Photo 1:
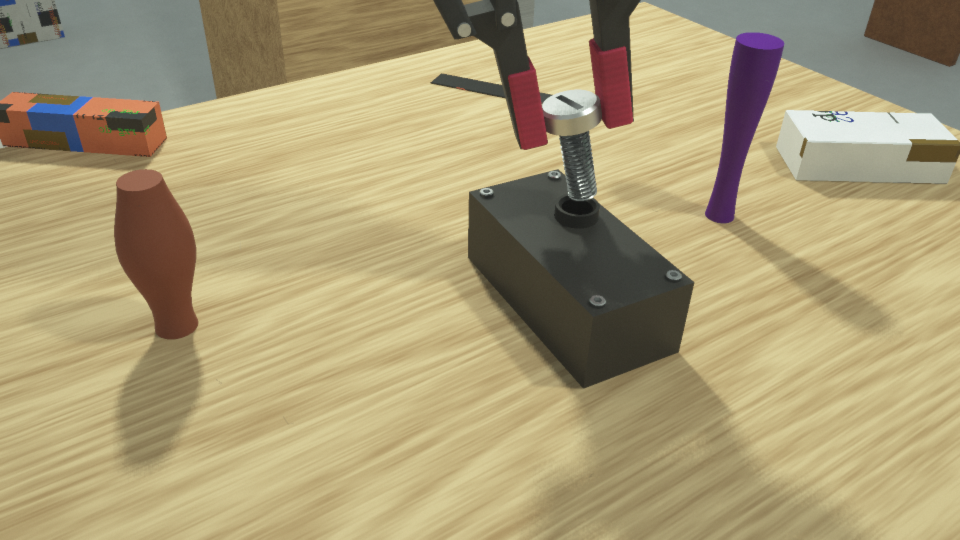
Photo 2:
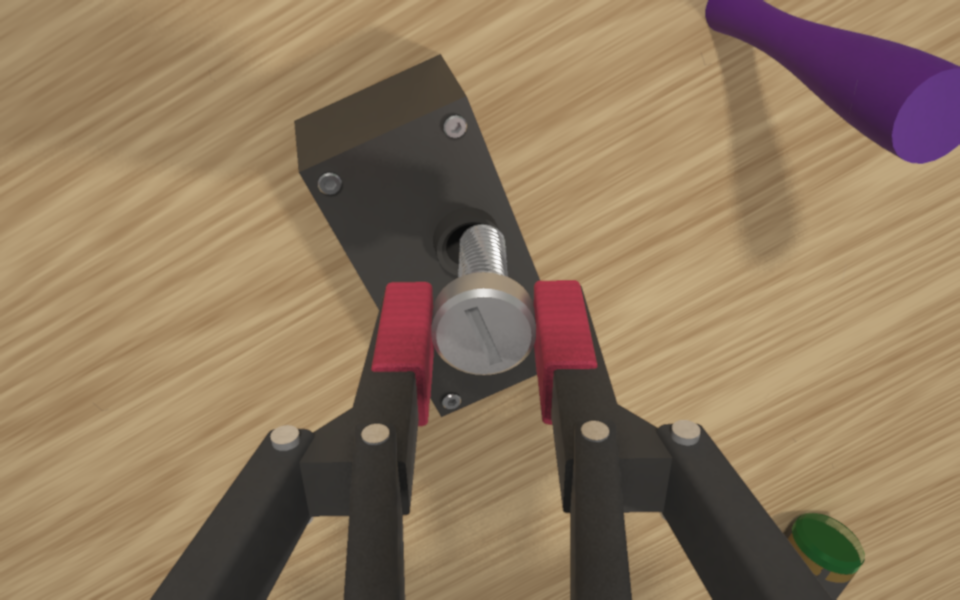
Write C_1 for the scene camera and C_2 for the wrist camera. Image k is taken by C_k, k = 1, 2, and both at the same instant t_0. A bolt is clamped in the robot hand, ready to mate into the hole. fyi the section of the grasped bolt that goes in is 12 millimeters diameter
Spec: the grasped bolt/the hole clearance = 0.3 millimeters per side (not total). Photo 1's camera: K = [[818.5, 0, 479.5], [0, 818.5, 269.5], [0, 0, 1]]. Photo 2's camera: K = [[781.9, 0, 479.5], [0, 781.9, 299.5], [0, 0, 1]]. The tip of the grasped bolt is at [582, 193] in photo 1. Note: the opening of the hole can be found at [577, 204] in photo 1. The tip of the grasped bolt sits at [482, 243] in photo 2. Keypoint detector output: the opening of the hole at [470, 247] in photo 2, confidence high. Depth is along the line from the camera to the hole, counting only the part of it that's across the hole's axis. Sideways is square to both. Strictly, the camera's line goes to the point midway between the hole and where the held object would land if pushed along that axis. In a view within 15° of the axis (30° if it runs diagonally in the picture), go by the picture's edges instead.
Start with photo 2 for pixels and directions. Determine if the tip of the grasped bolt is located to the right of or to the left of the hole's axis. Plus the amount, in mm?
Right, 3.3 mm
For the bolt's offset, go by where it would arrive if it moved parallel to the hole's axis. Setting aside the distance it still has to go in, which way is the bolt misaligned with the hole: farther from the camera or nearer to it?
Nearer
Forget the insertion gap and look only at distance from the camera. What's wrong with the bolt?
Too close to the camera.
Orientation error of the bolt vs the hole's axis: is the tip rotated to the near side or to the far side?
Far side
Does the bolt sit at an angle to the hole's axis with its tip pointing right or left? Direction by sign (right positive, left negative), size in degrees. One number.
11
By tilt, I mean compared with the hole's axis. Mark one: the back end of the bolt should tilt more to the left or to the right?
right
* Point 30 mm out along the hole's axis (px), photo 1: [584, 137]
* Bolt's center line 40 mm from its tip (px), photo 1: [569, 104]
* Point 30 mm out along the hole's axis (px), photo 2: [497, 312]
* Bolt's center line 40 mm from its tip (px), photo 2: [483, 334]
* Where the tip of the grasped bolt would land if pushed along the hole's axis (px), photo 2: [479, 237]
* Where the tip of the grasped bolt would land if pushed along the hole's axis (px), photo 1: [582, 200]
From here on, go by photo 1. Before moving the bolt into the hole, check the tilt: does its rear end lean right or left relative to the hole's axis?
Left
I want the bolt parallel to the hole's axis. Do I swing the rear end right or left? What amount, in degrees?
Right, 13 degrees
